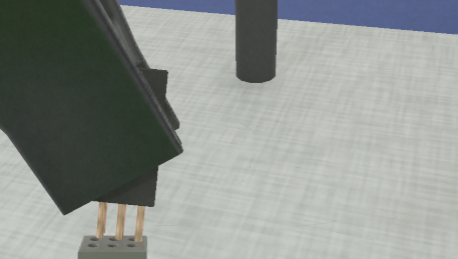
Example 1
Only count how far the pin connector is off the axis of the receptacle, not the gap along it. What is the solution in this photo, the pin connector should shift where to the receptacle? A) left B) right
A

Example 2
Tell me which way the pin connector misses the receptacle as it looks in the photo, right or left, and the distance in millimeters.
Right, 1.1 millimeters

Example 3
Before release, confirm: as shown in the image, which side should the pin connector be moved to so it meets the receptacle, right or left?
Left

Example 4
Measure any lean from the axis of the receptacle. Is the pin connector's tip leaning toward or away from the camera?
It's leaning toward the camera.

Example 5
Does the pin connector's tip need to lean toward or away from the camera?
It needs to lean away from the camera.

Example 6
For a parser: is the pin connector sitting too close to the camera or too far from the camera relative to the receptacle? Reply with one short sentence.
It is too far from the camera.

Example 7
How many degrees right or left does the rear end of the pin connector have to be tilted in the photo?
6° left.

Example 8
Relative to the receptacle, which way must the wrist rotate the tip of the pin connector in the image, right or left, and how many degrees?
Right, 6 degrees
